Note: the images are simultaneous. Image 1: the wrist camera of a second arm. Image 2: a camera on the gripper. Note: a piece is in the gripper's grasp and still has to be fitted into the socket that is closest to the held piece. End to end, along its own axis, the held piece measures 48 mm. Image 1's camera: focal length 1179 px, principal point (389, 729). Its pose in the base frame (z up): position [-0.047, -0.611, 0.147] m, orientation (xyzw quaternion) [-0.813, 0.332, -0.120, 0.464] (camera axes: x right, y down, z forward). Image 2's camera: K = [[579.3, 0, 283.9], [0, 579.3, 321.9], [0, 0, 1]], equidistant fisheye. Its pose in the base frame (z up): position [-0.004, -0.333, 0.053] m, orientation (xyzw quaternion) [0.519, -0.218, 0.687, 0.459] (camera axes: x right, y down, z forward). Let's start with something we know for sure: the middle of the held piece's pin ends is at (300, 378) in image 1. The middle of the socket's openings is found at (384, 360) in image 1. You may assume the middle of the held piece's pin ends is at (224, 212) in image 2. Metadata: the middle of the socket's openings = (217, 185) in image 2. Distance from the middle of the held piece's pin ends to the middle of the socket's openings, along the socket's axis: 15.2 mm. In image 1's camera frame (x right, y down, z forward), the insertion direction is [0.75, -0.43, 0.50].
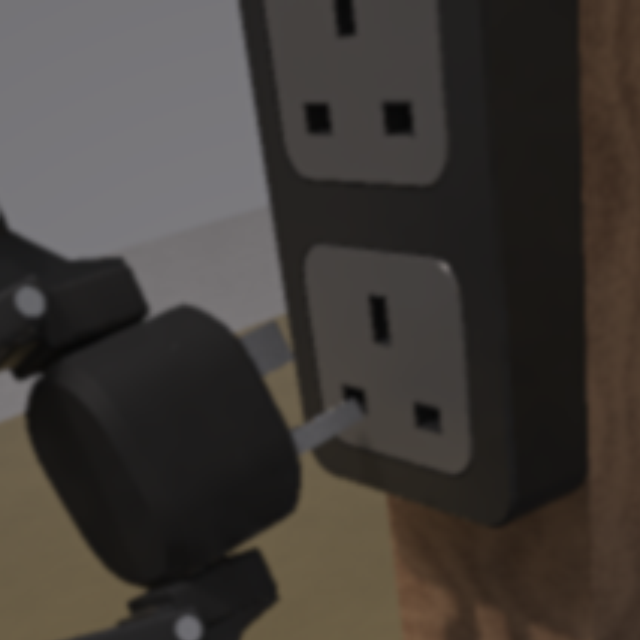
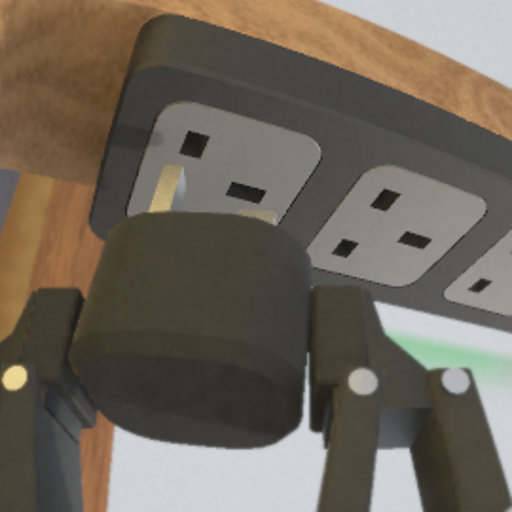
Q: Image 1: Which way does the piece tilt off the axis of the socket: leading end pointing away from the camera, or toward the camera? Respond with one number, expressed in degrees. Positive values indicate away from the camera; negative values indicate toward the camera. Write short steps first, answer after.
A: Leading end at (300, 378)
30 mm back along its center line: (174, 446)
If it were straight, that would be at (167, 425)
The difference has a component of 2.5 px away from the camera
At about 2.52 px/mm, that's 2.5 / 2.52 = 1.0 mm
Its rear end leans asin(1.0 / 30) = 2° that way, so its leading end points toward the camera
Final answer: -2
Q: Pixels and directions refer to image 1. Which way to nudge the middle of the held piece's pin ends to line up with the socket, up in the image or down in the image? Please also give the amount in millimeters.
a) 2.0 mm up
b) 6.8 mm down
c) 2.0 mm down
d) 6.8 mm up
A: c
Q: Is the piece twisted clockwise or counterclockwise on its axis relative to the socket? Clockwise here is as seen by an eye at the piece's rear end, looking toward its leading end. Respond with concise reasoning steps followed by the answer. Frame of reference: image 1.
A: Across its leading end, its midline runs from (271, 321) to (329, 433)
Matched to the socket, that would run from (284, 319) to (315, 434)
So it's rolled about 24° counterclockwise
Final answer: counterclockwise
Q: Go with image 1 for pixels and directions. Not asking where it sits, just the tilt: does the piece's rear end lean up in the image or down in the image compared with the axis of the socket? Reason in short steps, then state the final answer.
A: Leading end at (300, 378)
30 mm back along its center line: (174, 446)
If it were straight, that would be at (167, 425)
The difference has a component of 22.0 px down in the image
At about 5.83 px/mm, that's 22.0 / 5.83 = 3.8 mm
Its rear end leans asin(3.8 / 30) = 7° that way, so its leading end points up in the image
Final answer: down
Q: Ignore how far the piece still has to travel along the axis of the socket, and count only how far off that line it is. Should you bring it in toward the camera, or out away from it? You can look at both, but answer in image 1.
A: In toward the camera
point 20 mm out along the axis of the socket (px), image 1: (302, 389)
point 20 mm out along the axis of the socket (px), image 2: (214, 248)
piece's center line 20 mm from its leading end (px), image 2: (209, 284)
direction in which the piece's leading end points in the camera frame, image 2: [0.08, -0.83, 0.55]
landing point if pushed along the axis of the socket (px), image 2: (225, 166)
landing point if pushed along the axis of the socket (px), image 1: (361, 357)
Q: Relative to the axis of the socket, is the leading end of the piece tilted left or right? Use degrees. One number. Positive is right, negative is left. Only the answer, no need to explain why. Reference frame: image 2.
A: 7
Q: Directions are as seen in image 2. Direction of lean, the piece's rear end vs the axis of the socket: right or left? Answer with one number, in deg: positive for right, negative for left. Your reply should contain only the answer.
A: -7
